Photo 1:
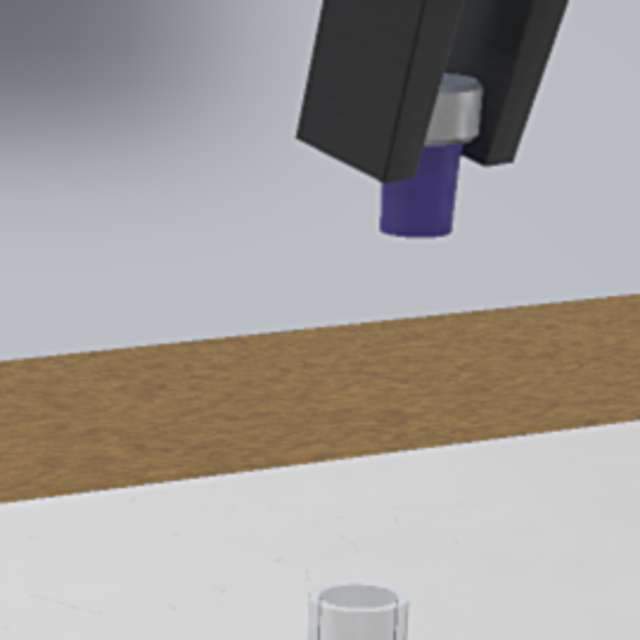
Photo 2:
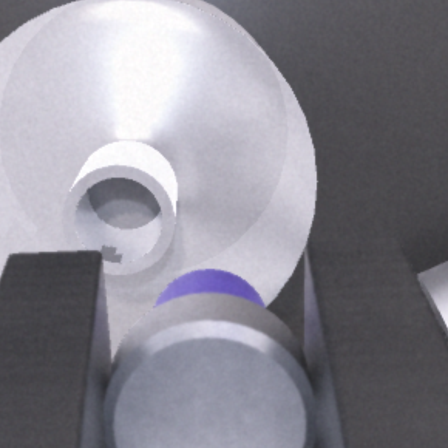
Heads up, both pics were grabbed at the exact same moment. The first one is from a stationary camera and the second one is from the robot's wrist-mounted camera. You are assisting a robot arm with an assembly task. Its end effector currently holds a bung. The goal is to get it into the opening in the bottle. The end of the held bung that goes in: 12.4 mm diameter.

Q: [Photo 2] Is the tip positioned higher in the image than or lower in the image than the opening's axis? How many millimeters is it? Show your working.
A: Tip at x=209, y=324, opening at x=118, y=220
Gap along the axis ≈ 58.5 mm
Pushed straight in, it lands at x=203, y=204
Its miss has a component of 16.3 px up in the image
Scale that way ≈ 6.52 px/mm
Offset = 16.3 / 6.52 = 2.5 mm
So: Higher, 2.5 mm
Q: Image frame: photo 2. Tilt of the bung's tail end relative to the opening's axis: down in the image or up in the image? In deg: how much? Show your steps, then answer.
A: Tip at x=209, y=324
20 mm back along its center line: x=209, y=409
If it were straight, that would be at x=213, y=398
The difference has a component of 10.3 px down in the image
At about 11.33 px/mm, that's 10.3 / 11.33 = 0.9 mm
Its tail end leans asin(0.9 / 20) = 3° that way, so its tip points up in the image
So: Down, 3°
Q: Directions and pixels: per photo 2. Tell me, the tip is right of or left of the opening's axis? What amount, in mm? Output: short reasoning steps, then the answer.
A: Tip at x=209, y=324, opening at x=118, y=220
Gap along the axis ≈ 58.5 mm
Pushed straight in, it lands at x=203, y=204
Its miss has a component of 85.3 px right
Scale that way ≈ 6.67 px/mm
Offset = 85.3 / 6.67 = 12.8 mm
So: Right, 12.8 mm
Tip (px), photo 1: x=415, y=231
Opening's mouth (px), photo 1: x=358, y=596
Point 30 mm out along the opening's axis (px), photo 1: x=366, y=420
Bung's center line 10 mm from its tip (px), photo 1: x=420, y=167
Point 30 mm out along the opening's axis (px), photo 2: x=103, y=273
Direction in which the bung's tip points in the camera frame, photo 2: [0.02, -0.27, 0.96]
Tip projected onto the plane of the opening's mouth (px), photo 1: x=398, y=577
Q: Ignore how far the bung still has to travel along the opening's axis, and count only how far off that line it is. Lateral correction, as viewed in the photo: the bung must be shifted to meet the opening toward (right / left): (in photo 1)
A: Left
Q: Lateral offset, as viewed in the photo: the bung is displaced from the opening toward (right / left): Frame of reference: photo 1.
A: Right
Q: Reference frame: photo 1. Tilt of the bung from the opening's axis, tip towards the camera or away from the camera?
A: Away
